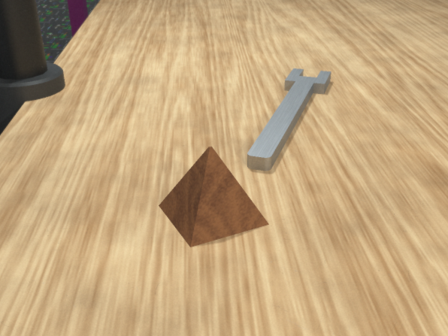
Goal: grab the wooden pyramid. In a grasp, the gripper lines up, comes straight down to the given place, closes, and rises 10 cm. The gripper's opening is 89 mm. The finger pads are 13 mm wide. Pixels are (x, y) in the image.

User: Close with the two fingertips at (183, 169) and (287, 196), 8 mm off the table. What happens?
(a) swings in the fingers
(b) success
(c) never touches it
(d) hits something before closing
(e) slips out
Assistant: e
